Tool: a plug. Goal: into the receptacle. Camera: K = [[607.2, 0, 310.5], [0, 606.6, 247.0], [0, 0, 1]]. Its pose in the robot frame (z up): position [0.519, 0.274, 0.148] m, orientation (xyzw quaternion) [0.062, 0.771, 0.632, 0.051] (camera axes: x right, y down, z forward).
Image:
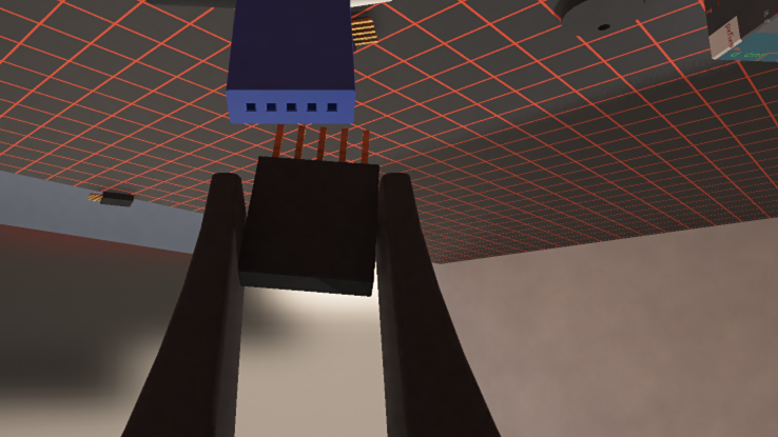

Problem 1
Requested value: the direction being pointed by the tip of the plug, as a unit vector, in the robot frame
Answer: [-0.03, 0.40, -0.91]
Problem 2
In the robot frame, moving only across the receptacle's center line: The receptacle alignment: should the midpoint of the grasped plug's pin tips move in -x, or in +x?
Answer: +x
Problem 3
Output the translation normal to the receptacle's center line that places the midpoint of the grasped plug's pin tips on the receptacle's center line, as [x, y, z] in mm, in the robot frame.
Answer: [5.6, 0.6, 0.6]
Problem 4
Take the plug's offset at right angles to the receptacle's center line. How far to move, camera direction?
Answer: 2 mm away from the camera.
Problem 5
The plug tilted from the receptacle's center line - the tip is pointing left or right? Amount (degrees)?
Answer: 6° right
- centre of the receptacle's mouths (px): (291, 107)
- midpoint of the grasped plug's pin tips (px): (323, 129)
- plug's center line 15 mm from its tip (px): (315, 200)
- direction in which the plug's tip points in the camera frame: [0.10, -0.82, 0.56]
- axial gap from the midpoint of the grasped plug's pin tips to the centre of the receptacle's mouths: 7 mm
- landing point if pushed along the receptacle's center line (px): (323, 100)
